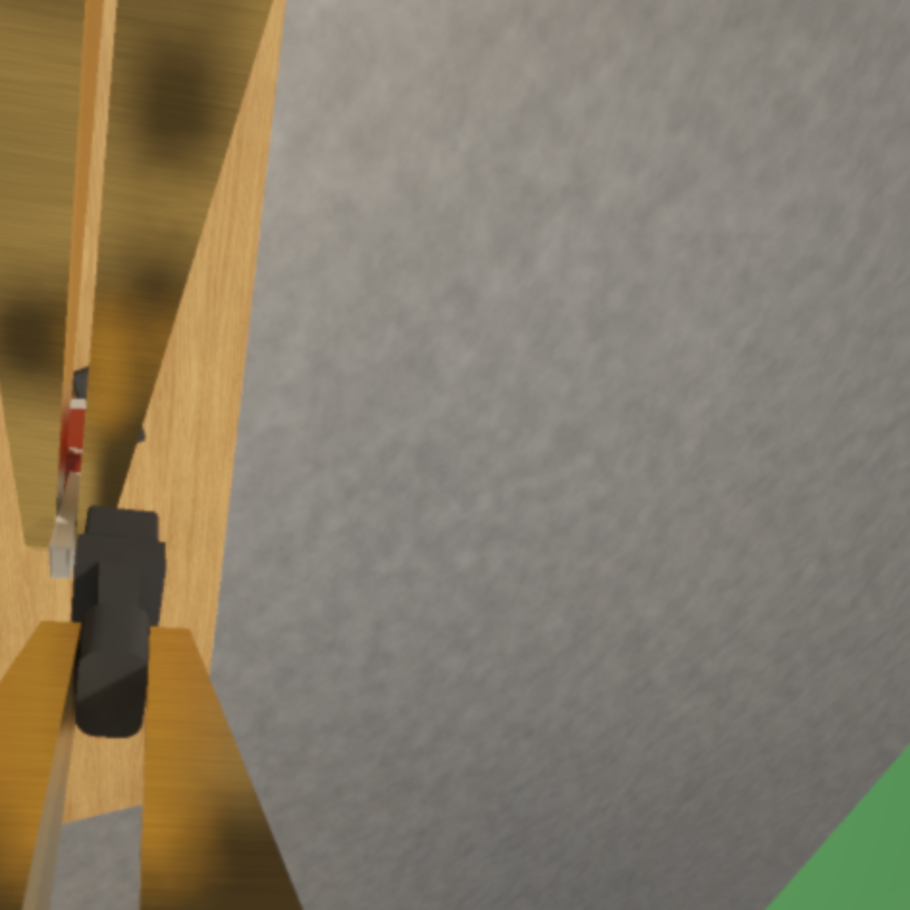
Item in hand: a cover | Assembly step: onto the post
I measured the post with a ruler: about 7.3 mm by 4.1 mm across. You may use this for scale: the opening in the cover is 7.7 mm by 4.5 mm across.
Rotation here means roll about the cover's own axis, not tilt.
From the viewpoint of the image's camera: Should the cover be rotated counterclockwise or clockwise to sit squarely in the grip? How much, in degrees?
3° counterclockwise

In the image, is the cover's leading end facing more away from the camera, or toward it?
Away
